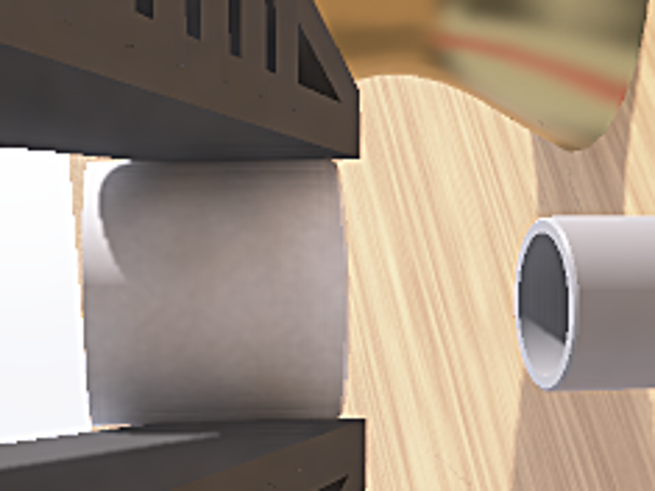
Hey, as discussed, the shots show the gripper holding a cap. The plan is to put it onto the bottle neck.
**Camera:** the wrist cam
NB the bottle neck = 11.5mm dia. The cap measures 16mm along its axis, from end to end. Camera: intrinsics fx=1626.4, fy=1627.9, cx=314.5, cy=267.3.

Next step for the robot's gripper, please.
Swing the cap's back end 8 degrees towards the camera, pivoting on its leading end. Move the cap 1.3 mm down in the image. Then guide it straight on.
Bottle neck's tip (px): x=542, y=304
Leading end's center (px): x=337, y=288
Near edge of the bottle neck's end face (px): x=575, y=304
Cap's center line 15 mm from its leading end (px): x=101, y=293
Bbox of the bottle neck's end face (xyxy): [513, 216, 575, 391]
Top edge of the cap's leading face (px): x=334, y=158
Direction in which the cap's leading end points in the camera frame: [1.00, -0.02, 0.07]
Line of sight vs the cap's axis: 85 degrees
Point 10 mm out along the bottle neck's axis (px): x=396, y=307
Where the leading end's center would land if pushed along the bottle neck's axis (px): x=542, y=285
